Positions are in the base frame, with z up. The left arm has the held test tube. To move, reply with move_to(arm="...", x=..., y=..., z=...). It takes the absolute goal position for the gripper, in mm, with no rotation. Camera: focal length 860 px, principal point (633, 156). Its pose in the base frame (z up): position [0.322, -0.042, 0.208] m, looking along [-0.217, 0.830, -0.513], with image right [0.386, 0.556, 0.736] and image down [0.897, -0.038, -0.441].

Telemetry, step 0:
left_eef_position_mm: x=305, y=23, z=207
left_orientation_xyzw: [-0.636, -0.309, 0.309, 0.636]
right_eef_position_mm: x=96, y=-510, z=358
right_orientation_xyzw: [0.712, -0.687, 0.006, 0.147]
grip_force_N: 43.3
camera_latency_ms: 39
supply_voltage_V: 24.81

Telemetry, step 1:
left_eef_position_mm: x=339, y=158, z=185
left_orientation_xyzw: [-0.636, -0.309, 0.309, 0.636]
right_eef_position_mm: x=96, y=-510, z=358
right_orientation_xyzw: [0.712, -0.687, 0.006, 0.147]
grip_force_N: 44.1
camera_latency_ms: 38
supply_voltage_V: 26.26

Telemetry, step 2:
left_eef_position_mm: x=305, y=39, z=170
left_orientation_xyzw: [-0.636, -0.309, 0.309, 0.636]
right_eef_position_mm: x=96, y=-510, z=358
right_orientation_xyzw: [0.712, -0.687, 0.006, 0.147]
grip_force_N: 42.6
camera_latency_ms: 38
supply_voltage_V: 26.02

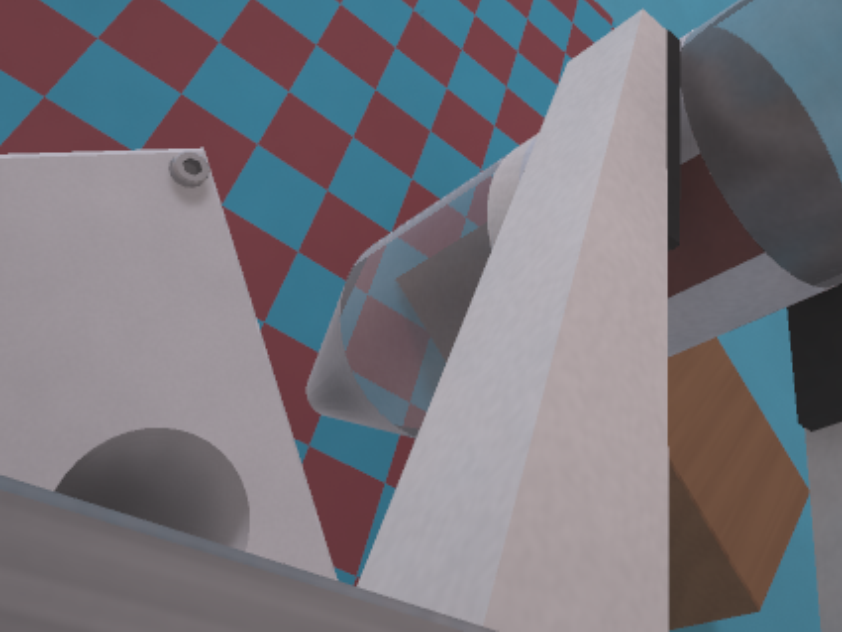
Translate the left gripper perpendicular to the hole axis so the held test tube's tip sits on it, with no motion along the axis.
move_to(arm="left", x=313, y=27, z=170)

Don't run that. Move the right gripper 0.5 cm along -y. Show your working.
Now at x=96, y=-510, z=358
Move by x=0, y=-5, z=0
x: 96 + 0 = 96
y: -510 - 5 = -515
z: 358 + 0 = 358
Answer: move_to(arm="right", x=96, y=-515, z=358)
